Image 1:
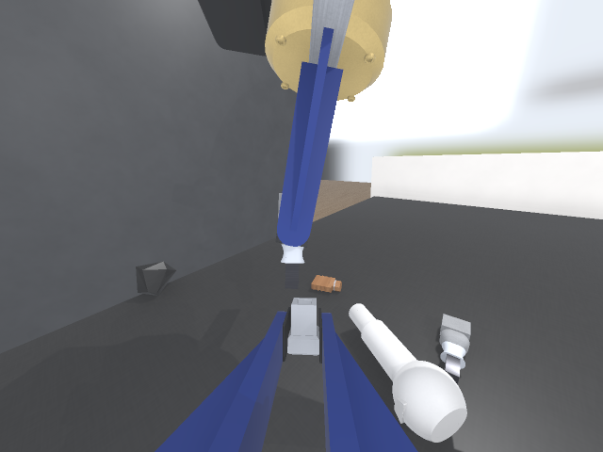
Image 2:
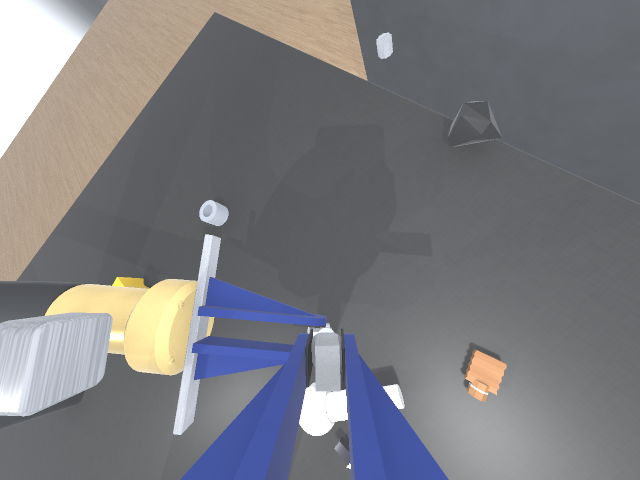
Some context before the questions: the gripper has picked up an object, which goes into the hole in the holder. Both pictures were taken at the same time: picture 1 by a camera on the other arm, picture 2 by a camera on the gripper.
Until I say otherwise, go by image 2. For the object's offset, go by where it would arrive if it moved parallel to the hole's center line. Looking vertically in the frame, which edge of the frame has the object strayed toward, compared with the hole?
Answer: The top edge
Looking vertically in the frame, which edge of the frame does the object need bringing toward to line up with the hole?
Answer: The bottom edge
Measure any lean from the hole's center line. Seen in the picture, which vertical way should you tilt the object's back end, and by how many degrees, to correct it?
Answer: Up, 2°
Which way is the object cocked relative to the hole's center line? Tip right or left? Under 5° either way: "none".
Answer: none
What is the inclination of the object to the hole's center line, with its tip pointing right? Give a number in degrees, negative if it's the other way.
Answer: 1
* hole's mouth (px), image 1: (304, 301)
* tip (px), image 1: (291, 287)
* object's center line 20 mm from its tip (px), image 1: (293, 250)
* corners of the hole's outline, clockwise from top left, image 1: (298, 299), (311, 299), (311, 303), (296, 303)
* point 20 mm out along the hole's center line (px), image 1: (304, 263)
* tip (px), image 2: (326, 333)
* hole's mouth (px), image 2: (318, 342)
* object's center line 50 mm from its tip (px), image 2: (327, 367)
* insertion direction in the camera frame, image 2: [-0.01, 0.16, 0.99]
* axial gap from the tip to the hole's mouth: 6.2 mm
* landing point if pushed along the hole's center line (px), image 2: (325, 331)
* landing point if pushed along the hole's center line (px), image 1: (291, 298)
